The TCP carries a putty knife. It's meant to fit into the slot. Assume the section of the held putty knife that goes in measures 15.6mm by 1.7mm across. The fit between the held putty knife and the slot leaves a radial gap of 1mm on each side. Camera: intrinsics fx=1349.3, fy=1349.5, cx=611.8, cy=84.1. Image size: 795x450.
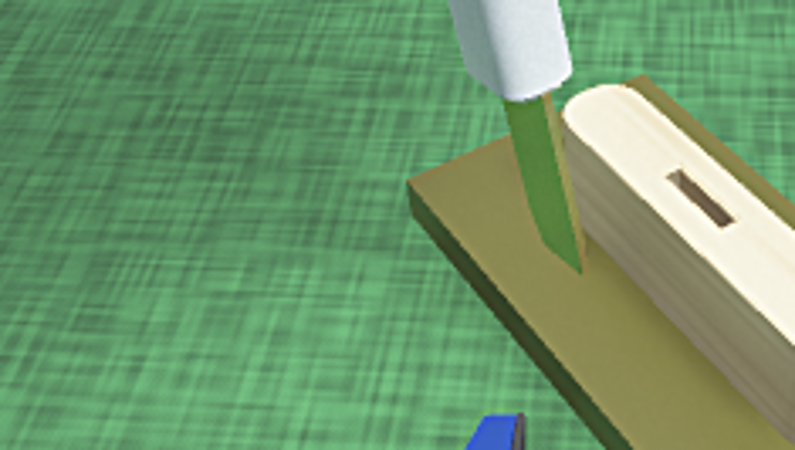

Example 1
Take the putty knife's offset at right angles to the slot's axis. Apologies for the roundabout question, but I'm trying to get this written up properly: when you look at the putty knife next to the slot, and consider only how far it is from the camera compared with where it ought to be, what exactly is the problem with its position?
It's too close to the camera
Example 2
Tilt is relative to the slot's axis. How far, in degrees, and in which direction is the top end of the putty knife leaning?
9.5° to the left
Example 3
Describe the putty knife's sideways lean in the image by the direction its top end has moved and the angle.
Left, 9.5°
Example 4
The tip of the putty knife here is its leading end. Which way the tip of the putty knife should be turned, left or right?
It should be turned to the left.
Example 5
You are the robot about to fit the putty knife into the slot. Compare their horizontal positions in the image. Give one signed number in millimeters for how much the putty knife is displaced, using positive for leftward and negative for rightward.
+24.8 mm
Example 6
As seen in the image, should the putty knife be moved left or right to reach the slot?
Right
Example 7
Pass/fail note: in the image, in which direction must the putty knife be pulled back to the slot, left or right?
Right
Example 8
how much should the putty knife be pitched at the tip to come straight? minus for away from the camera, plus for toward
-7.3°
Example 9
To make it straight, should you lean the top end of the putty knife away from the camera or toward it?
toward
